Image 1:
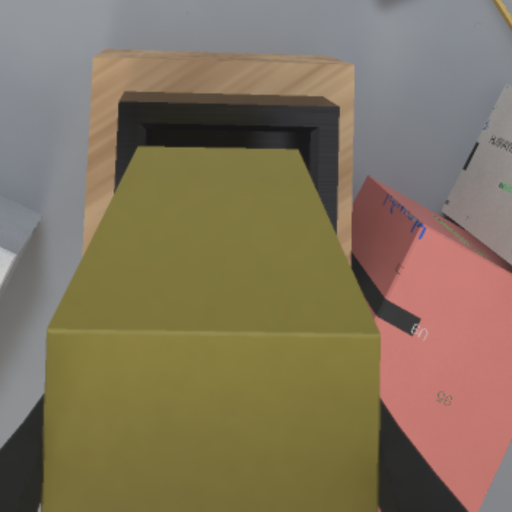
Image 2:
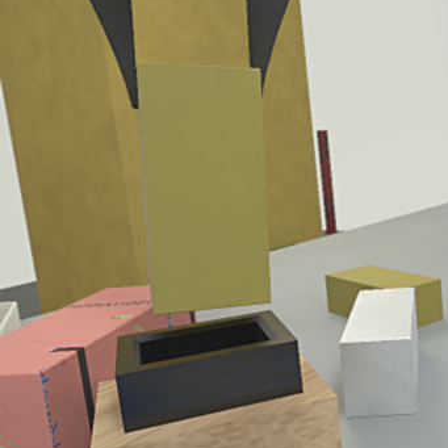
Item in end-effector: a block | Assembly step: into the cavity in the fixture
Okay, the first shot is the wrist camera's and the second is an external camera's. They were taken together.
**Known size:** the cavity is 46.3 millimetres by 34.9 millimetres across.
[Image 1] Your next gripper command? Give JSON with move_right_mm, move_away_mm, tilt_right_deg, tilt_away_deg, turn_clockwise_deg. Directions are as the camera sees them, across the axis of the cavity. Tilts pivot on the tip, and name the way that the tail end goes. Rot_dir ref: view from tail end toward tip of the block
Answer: {"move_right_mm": 3.2, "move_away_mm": 2.8, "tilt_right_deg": 5, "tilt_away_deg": -1, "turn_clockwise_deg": 1}

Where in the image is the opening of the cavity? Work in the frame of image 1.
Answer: (227, 197)

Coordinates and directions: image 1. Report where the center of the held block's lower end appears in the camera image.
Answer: (216, 206)

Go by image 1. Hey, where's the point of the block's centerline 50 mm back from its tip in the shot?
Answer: (214, 305)

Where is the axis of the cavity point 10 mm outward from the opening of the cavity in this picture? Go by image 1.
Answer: (230, 208)

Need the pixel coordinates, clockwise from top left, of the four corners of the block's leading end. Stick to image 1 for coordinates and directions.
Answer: (137, 146), (298, 149), (296, 266), (134, 263)

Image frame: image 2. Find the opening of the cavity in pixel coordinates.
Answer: (203, 338)

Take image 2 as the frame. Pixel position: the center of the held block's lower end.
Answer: (209, 302)

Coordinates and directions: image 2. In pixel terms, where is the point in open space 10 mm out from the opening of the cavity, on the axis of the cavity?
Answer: (200, 313)

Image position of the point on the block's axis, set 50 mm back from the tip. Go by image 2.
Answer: (202, 170)

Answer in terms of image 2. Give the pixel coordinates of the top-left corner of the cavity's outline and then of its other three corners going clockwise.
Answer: (138, 337), (256, 316), (272, 338), (139, 363)

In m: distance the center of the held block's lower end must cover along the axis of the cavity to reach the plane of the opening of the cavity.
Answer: 0.0140 m

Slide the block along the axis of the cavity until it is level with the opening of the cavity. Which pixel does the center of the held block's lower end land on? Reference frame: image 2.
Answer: (214, 337)

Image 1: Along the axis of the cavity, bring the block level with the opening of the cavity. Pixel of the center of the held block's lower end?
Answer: (213, 190)

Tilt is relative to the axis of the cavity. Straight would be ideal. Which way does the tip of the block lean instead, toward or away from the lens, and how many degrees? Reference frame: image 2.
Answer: Toward the lens, 3°

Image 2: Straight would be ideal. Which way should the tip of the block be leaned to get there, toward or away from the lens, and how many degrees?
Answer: Away from the lens, 3°
